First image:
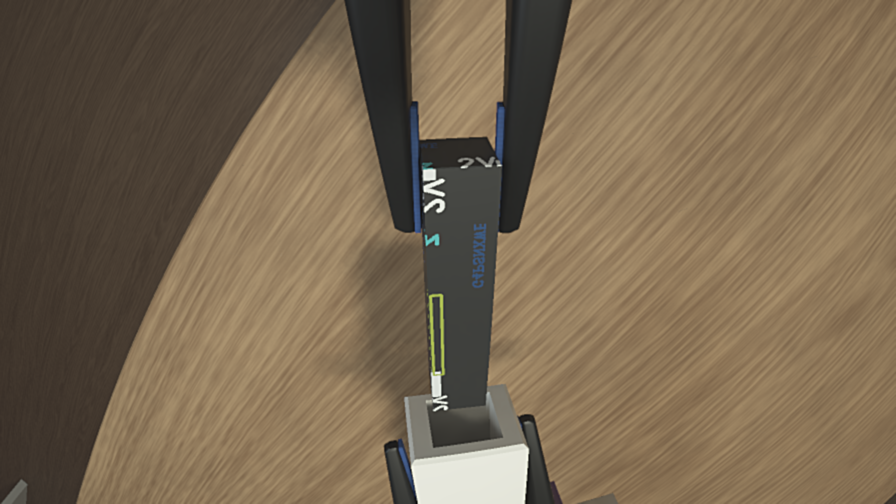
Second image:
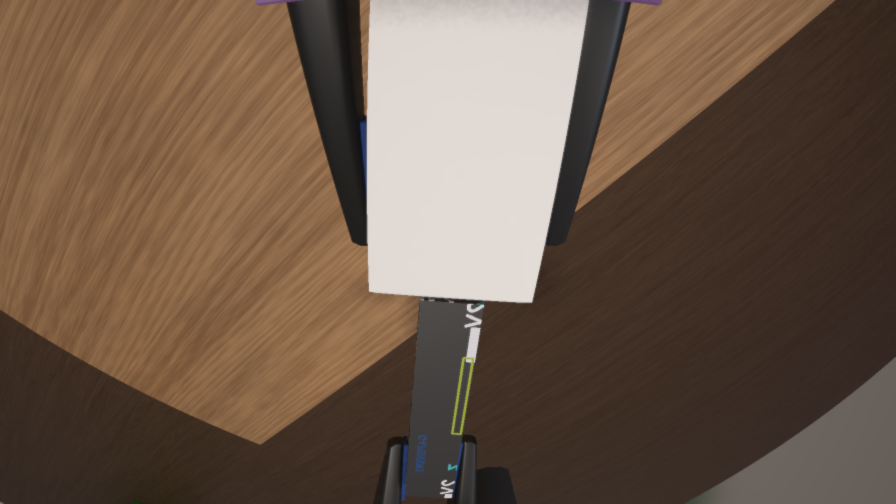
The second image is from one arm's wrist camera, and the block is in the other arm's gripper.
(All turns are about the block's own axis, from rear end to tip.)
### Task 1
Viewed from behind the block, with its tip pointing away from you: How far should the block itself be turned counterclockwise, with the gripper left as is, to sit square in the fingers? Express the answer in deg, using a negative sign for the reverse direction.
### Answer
-8
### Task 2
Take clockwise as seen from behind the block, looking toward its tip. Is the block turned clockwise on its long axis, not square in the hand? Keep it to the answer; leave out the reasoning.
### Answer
No
